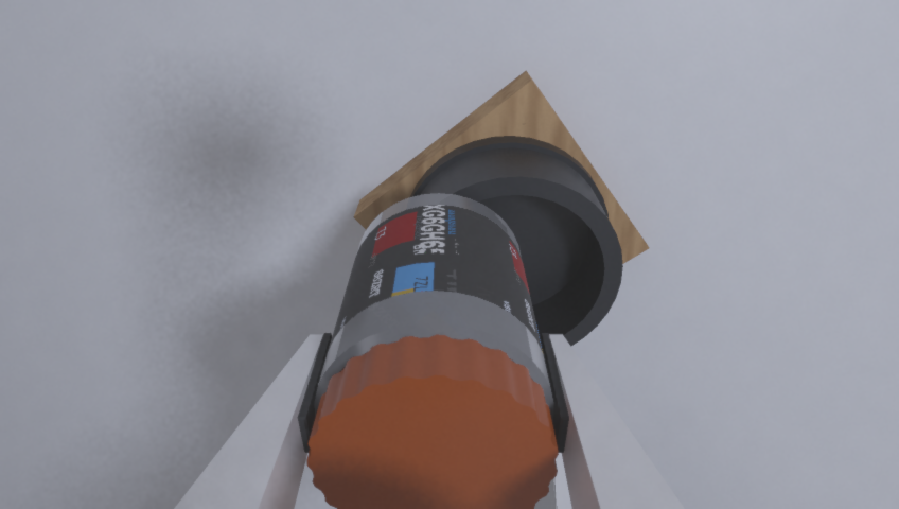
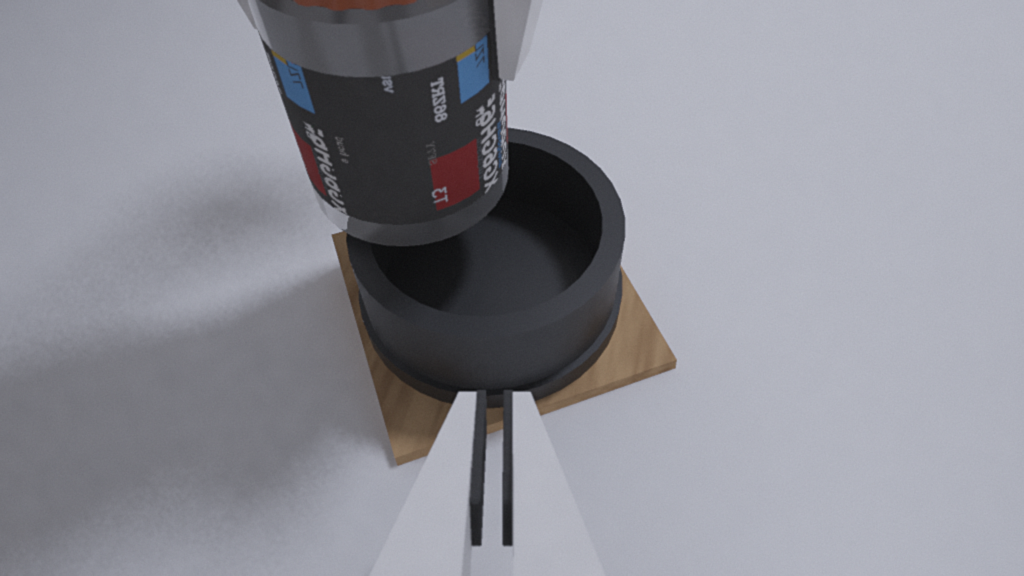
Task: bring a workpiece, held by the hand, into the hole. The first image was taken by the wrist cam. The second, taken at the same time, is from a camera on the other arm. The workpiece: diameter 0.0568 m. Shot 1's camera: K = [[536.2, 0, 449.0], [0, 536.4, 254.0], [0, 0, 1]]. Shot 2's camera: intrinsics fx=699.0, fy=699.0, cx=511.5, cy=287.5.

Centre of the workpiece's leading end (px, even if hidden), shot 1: [439, 265]
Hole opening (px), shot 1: [510, 279]
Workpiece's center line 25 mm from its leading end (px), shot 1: [437, 308]
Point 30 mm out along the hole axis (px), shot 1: [519, 332]
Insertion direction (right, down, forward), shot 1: [0.01, -0.51, 0.86]
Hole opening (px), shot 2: [485, 219]
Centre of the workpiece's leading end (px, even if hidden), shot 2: [412, 176]
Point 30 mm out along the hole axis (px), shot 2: [479, 139]
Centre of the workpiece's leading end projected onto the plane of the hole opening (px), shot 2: [413, 182]
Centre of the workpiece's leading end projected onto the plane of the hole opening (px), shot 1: [439, 261]
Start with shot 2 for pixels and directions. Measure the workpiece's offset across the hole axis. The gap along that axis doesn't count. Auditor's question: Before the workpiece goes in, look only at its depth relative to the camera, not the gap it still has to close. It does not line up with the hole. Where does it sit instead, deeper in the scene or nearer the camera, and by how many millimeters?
Deeper in the scene, 18.3 mm
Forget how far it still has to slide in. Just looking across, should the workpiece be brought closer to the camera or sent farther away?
closer
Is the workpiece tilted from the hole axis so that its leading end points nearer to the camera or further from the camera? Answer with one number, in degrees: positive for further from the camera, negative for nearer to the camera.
0
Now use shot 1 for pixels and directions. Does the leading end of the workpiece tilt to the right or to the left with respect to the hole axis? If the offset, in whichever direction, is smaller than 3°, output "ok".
ok
